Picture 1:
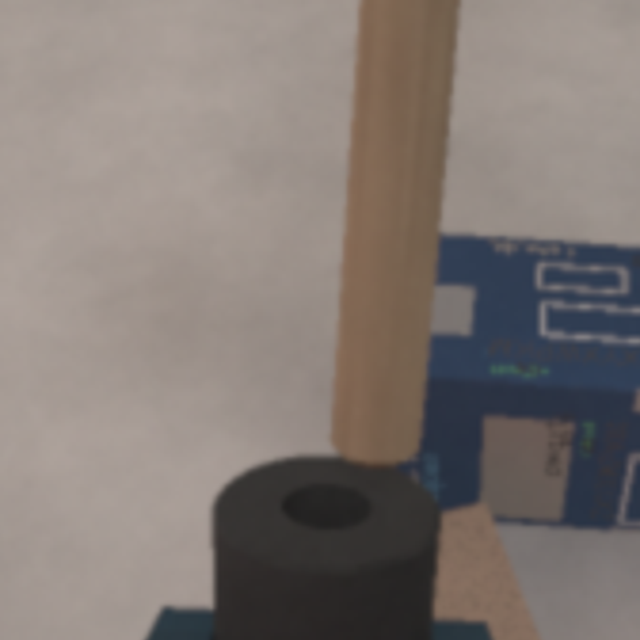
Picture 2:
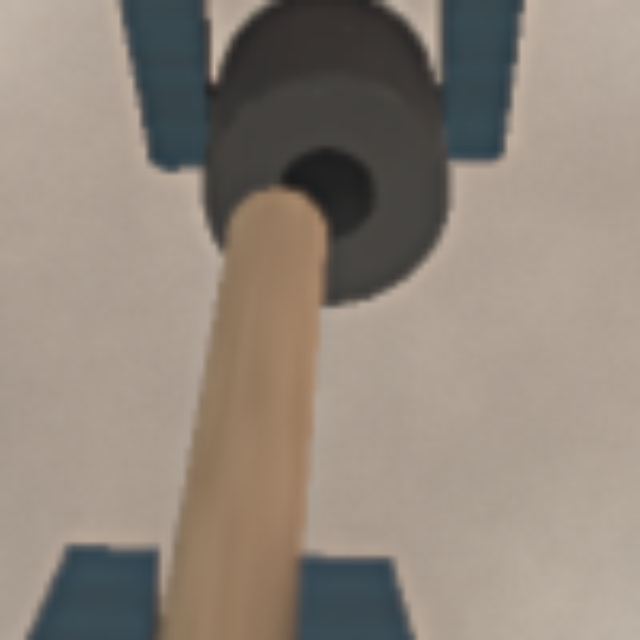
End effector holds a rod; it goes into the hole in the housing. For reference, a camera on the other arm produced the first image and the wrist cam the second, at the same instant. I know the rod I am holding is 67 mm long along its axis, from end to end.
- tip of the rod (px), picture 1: [373, 452]
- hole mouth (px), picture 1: [327, 506]
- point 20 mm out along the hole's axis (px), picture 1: [335, 260]
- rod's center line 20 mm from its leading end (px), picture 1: [394, 198]
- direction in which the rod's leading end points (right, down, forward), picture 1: [-0.06, 0.89, 0.45]
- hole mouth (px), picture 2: [326, 194]
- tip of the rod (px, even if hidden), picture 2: [277, 230]
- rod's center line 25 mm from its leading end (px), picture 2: [257, 397]
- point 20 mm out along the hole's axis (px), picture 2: [327, 312]
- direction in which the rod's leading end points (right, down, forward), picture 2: [0.06, -0.40, 0.91]
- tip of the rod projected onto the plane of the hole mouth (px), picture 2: [279, 206]
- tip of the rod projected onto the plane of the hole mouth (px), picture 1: [371, 502]
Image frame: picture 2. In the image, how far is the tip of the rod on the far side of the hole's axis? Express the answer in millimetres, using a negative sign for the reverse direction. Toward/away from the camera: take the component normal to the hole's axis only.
+1
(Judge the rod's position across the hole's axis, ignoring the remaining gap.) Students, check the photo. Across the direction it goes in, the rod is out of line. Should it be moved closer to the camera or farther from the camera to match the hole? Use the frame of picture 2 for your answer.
Closer
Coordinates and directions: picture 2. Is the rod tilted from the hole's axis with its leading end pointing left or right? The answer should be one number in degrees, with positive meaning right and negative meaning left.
+1.7
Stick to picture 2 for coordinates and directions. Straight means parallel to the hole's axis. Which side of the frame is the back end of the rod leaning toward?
Left
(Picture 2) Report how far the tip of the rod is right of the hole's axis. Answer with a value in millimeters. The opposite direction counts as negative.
-3
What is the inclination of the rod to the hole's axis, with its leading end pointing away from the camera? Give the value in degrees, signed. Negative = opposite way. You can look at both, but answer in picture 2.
-0.8
